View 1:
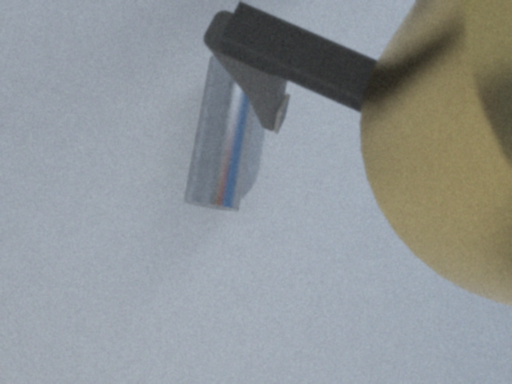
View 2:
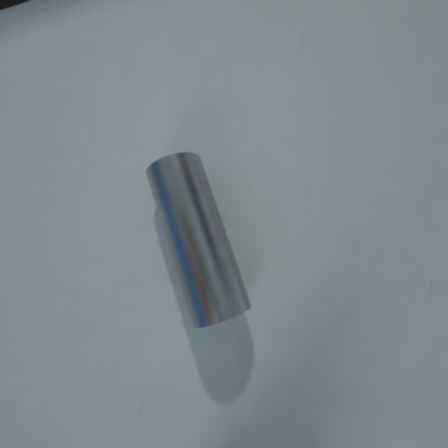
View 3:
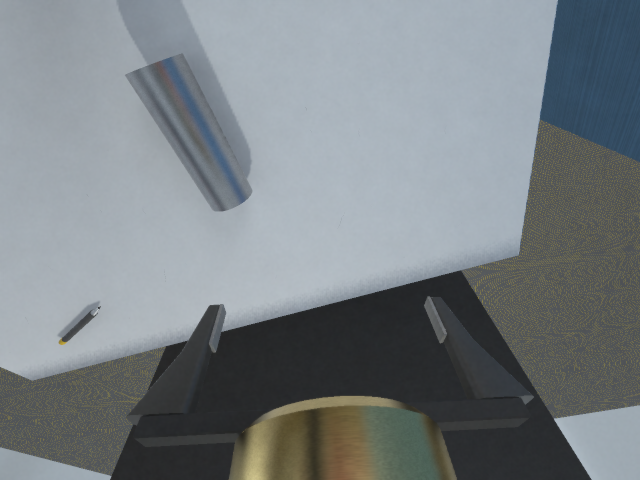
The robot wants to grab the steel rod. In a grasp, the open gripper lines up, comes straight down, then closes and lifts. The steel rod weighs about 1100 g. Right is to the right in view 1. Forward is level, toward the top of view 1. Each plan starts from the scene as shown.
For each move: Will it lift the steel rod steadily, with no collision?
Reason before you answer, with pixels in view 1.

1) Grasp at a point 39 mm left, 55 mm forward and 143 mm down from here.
Open fingertips: (215, 116) and (327, 167)
Their height above the table: 22 mm
Way in: a finger hits the steel rod at (214, 104).
Answer: No

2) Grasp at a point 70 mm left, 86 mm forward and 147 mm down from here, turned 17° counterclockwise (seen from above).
Open fingertips: (170, 93) and (288, 110)
Their height above the table: 19 mm
Way in: clear.
The fingers overlap it by 22 mm from their tips.
Width at the pads: 40 mm
Once gripped, the pads press on it head-on.
Weight: about 1100 g
Center of mass: (223, 134), 26 mm horizontally from the middle of where it's gripped
That's more twist than the pads can resist.
Answer: No
